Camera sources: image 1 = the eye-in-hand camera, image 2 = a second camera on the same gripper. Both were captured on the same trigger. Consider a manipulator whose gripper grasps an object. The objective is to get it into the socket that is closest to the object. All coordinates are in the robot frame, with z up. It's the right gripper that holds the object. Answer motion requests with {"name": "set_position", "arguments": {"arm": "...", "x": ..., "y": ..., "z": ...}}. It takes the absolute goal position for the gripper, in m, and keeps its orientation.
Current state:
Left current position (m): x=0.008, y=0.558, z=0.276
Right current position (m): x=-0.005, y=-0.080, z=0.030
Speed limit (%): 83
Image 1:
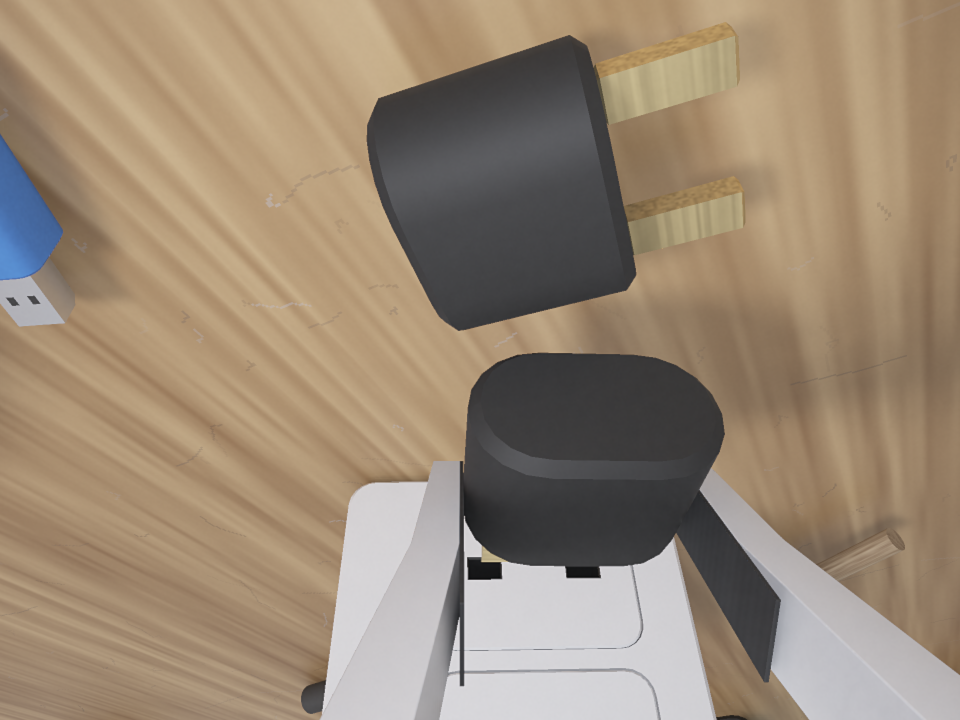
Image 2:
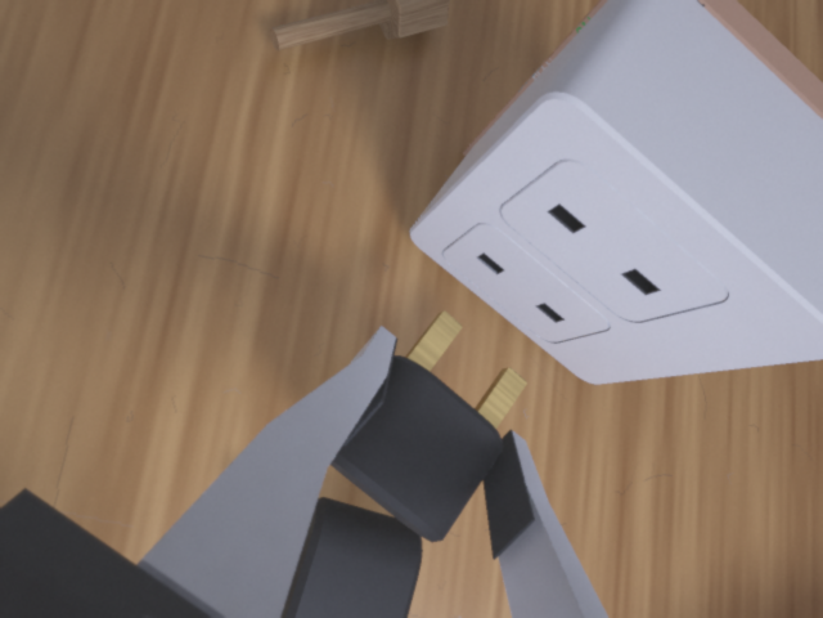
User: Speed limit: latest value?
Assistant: 83%
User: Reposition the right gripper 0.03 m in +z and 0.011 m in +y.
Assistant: {"name": "set_position", "arguments": {"arm": "right", "x": -0.005, "y": -0.069, "z": 0.060}}
